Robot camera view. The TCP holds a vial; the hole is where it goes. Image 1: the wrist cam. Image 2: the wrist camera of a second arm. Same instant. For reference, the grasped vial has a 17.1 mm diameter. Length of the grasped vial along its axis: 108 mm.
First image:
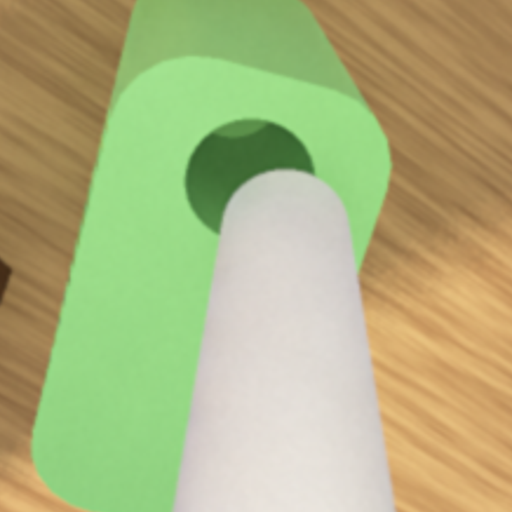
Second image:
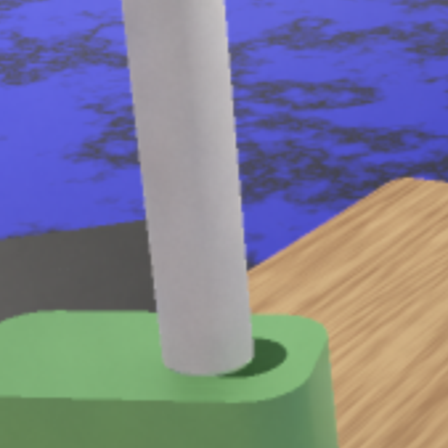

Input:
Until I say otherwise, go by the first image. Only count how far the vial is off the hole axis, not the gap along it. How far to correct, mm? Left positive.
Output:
3.3 mm
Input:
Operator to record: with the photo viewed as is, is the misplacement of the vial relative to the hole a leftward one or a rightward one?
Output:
Rightward
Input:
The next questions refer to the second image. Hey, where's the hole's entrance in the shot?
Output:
(241, 357)
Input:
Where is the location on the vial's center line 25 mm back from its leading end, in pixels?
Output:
(196, 232)
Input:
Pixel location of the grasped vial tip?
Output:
(208, 362)
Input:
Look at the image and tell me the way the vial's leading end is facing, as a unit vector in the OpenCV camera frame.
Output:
[0.02, 0.89, 0.46]
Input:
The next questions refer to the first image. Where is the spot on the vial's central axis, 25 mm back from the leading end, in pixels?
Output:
(285, 303)
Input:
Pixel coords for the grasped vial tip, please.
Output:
(285, 228)
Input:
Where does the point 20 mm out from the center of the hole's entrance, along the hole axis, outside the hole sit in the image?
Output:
(260, 238)
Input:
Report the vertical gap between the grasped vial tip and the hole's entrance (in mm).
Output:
1.9
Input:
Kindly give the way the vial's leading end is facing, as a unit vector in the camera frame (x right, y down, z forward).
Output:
[0.01, -0.33, 0.94]
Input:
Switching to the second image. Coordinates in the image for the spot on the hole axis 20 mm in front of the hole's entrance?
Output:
(228, 260)
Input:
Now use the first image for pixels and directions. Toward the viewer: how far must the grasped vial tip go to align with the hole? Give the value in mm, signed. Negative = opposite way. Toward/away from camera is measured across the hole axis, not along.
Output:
6.9
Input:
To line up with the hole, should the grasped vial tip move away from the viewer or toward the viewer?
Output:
toward
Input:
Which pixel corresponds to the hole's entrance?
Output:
(250, 181)
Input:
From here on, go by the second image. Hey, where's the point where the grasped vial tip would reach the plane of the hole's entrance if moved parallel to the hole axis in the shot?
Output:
(210, 371)
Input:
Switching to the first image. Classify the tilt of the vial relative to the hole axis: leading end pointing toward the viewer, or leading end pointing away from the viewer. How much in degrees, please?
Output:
3° away
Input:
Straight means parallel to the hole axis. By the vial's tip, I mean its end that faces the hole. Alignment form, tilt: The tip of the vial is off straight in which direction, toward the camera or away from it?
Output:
The tip is off straight by 3° away from the camera.
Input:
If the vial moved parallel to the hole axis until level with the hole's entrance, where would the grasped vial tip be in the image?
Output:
(284, 223)
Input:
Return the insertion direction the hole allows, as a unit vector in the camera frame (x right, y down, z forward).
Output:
[-0.09, -0.37, 0.92]
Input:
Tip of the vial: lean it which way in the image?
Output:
Left
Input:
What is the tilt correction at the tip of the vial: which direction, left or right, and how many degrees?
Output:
Left, 5°
